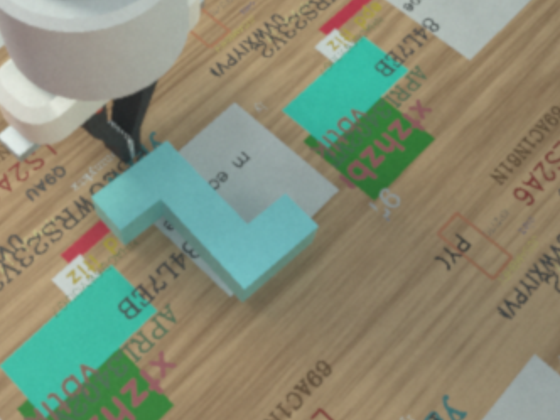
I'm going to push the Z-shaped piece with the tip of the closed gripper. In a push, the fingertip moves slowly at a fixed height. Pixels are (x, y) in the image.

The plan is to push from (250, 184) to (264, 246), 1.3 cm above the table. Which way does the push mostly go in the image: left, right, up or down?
down

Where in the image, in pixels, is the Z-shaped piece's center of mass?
(203, 219)

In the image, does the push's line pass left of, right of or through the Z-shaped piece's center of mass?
Right of it

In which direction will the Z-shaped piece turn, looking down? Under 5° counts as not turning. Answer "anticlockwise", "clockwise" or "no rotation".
clockwise
